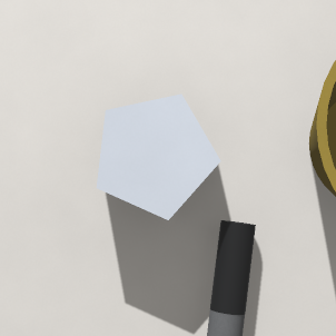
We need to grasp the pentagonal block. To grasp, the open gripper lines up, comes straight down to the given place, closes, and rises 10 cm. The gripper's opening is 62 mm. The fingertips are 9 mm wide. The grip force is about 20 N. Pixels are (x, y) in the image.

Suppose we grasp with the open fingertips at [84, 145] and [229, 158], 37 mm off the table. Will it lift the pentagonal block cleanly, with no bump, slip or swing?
No
